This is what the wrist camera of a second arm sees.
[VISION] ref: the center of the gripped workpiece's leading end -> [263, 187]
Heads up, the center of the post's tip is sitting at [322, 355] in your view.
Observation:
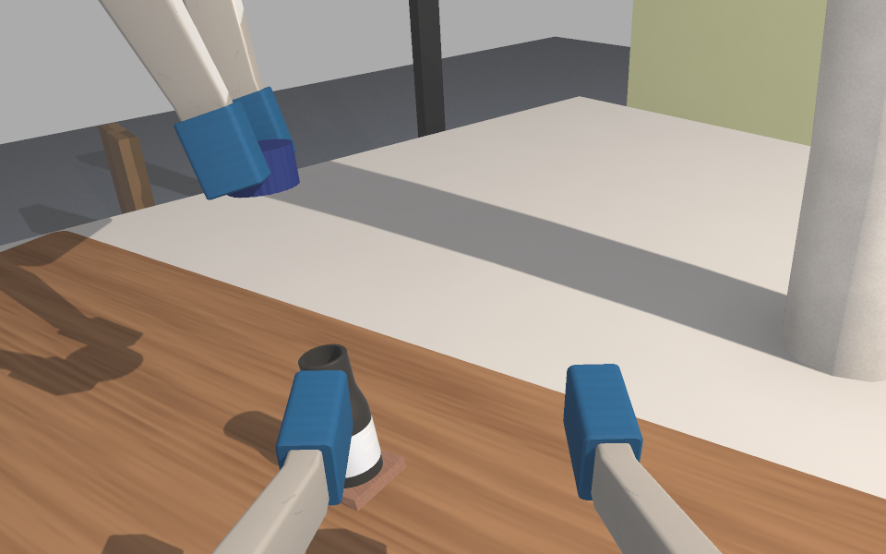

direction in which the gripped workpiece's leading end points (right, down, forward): [0.11, 0.93, 0.36]
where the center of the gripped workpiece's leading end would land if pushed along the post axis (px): [310, 354]
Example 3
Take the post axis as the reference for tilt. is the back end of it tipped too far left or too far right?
right
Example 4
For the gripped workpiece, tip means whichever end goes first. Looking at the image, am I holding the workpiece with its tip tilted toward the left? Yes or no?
Yes
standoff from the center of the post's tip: 54.7 mm
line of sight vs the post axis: 65 degrees
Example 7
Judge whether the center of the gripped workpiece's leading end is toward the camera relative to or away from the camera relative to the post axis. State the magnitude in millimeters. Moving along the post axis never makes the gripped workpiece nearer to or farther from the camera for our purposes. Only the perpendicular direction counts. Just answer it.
away, 3.1 mm
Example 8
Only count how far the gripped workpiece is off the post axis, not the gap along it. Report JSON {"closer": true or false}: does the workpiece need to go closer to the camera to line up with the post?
{"closer": true}
